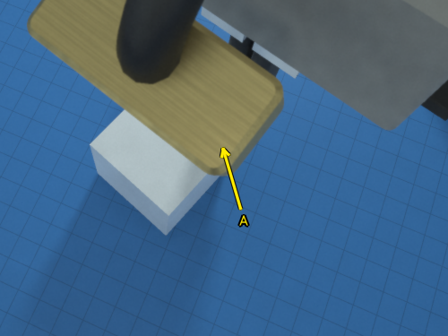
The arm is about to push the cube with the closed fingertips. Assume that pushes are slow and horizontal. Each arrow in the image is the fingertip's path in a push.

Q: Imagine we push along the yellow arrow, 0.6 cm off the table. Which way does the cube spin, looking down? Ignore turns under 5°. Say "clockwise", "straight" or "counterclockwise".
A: counterclockwise
